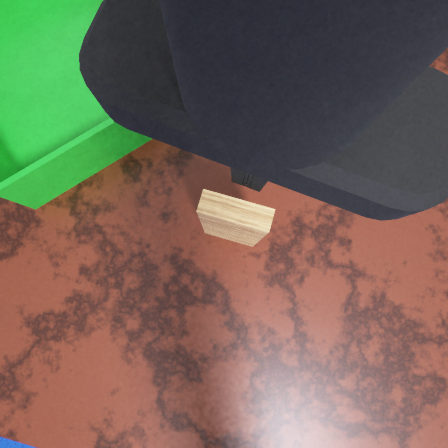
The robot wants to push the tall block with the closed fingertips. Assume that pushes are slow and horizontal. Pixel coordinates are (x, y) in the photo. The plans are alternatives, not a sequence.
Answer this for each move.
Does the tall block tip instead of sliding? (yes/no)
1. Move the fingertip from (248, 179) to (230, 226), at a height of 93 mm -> yes
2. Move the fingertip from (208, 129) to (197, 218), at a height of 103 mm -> yes
